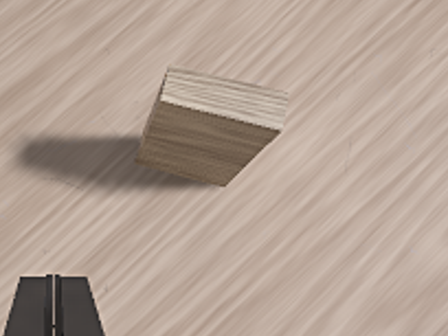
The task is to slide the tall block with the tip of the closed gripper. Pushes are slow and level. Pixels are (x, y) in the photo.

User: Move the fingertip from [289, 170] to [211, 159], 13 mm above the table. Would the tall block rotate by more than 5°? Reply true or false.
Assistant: false
